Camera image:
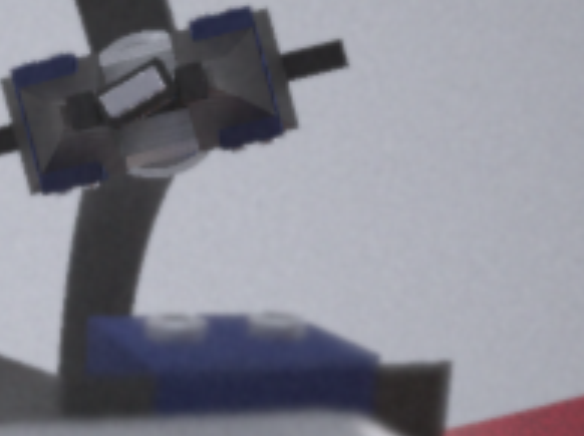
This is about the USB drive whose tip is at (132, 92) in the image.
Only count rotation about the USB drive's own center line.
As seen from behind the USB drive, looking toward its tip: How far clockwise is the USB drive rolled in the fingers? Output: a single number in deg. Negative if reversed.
15
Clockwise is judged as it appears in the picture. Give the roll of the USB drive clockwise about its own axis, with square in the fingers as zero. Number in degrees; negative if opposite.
-15
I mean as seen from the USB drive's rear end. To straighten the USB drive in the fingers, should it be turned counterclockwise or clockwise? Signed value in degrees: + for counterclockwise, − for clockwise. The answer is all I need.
15
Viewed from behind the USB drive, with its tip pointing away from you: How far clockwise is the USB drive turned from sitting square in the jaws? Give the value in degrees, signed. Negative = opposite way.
15
